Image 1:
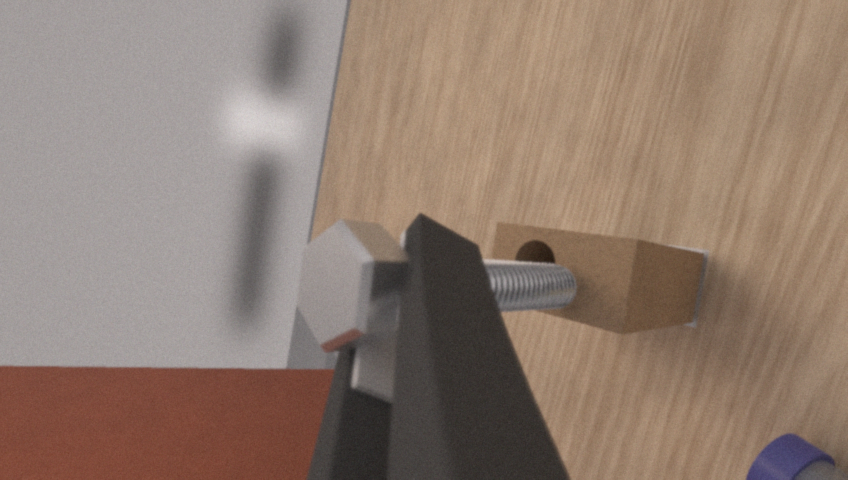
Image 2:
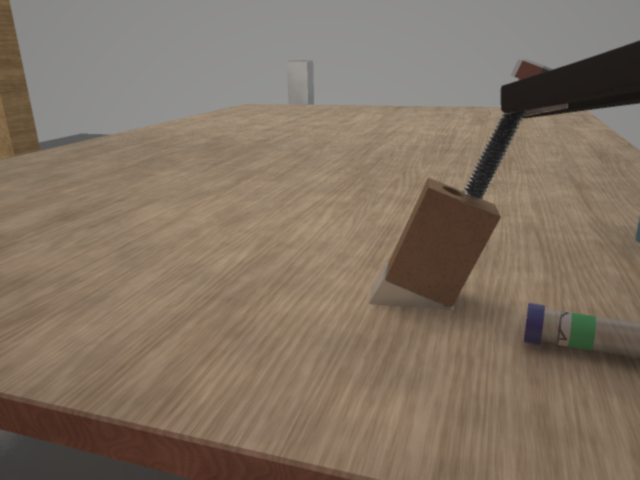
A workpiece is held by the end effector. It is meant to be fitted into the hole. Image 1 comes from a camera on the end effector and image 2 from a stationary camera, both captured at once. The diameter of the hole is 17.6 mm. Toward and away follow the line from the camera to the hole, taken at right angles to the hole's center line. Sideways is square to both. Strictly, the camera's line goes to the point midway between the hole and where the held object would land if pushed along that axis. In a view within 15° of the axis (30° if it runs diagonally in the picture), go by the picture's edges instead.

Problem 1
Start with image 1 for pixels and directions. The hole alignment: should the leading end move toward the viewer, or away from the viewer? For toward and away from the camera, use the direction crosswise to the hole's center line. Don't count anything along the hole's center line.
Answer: Away

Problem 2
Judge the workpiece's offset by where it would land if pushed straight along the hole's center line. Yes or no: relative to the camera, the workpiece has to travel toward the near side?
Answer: No

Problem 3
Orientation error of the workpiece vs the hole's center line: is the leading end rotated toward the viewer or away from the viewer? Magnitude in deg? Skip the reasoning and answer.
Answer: 0°

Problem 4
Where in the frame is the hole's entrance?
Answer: x=534, y=262

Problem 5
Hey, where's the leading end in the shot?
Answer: x=557, y=286

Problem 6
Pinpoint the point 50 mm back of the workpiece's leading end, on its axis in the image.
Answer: x=470, y=286

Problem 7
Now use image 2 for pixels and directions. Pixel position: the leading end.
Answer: x=472, y=195

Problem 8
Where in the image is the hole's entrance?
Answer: x=453, y=191

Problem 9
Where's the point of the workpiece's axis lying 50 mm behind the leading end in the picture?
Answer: x=504, y=132

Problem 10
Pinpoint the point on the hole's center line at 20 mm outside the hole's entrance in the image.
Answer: x=465, y=167

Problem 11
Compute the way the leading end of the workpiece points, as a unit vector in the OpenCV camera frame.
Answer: [-0.34, 0.86, 0.39]

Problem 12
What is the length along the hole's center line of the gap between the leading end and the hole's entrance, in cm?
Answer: 0.39 cm

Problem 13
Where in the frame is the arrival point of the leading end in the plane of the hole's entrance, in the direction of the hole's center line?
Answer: x=469, y=200

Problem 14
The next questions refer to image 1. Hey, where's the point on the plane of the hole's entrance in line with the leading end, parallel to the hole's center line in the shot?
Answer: x=562, y=286
